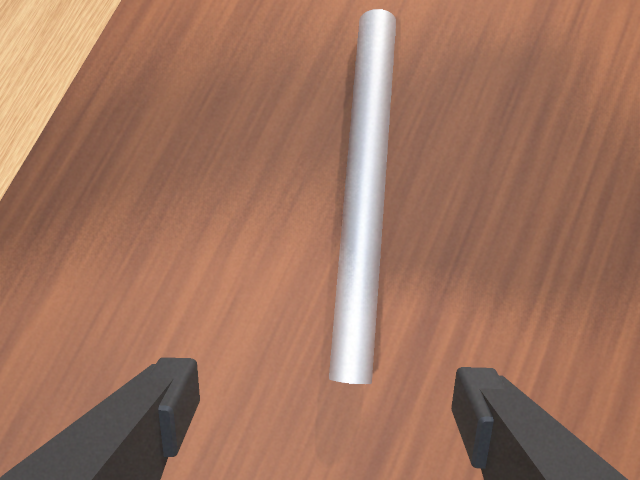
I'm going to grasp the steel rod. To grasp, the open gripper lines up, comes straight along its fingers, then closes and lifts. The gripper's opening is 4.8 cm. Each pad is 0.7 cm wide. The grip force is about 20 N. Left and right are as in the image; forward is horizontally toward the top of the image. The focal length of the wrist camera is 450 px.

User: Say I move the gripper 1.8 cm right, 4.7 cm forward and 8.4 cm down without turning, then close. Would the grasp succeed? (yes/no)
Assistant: no

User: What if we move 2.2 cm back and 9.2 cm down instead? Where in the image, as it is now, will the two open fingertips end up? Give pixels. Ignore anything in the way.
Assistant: [263, 412] and [389, 416]
